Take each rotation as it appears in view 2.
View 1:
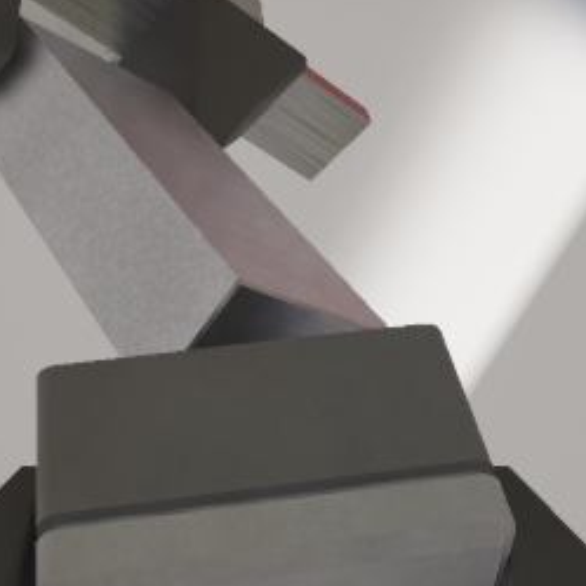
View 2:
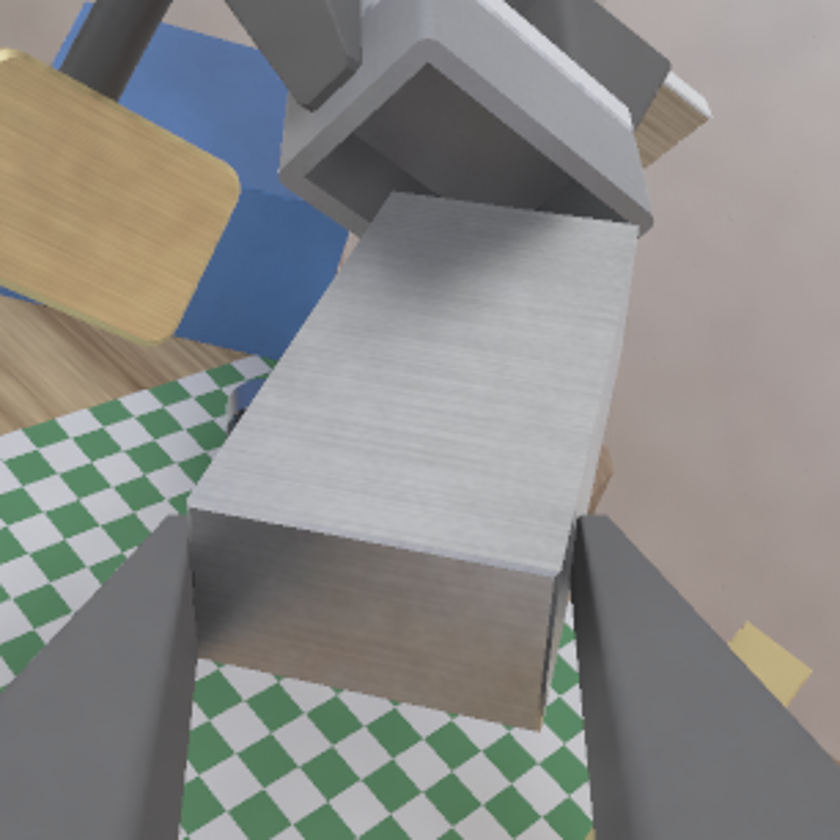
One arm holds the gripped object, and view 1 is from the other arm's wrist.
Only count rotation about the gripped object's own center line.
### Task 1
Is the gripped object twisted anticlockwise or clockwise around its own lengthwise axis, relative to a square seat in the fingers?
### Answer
Clockwise
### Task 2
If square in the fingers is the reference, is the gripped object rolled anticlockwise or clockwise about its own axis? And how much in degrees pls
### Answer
2° clockwise
